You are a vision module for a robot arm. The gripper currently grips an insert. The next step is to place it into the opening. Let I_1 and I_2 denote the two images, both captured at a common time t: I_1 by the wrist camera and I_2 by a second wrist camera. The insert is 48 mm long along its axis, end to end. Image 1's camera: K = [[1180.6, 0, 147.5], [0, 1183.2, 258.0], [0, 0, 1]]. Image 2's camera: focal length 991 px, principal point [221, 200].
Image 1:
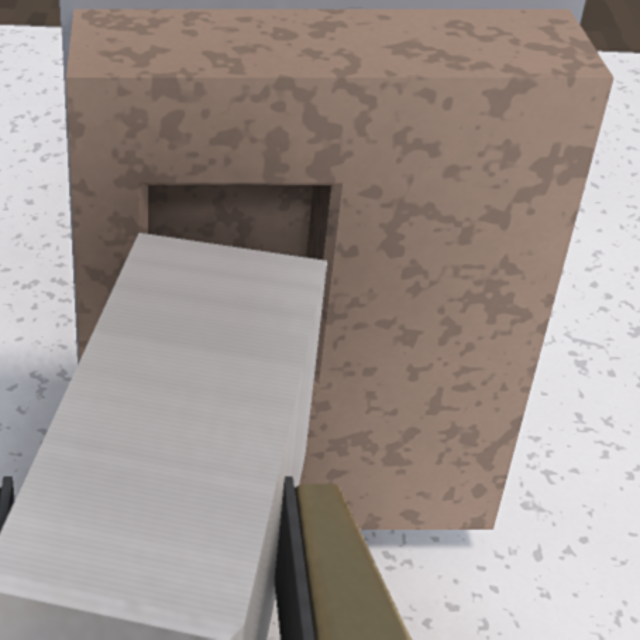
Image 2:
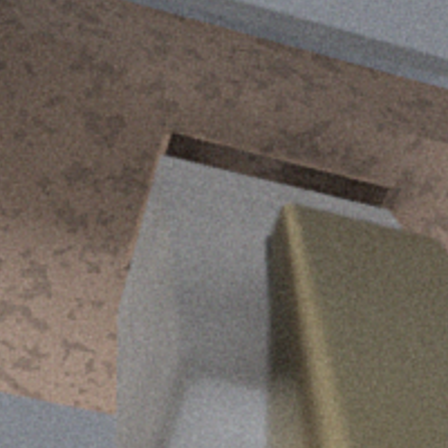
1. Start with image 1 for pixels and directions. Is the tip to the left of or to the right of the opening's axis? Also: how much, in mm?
1.3 mm left

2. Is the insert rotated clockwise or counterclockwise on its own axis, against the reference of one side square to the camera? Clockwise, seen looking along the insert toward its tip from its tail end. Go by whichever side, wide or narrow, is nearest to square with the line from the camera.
counterclockwise

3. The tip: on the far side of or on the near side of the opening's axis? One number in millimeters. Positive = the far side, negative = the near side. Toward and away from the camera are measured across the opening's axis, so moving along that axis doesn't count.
1.2

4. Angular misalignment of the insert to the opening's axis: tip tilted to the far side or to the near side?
far side

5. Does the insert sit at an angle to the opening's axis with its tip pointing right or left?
right

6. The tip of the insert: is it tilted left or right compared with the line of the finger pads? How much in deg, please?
14.4° right

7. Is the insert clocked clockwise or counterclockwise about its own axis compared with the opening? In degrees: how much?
0.0°
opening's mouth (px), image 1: [234, 290]
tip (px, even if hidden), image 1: [227, 343]
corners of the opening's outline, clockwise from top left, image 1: [147, 190], [332, 190], [311, 379], [147, 379]
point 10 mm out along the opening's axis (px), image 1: [240, 347]
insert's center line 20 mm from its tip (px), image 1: [188, 470]
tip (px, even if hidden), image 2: [251, 256]
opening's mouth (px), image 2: [257, 229]
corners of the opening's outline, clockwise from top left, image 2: [171, 136], [390, 192], [334, 312], [131, 265]
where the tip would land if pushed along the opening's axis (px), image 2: [250, 220]
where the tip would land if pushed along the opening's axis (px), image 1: [224, 299]

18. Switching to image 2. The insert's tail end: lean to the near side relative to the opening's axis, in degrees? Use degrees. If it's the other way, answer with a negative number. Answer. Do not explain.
13.3
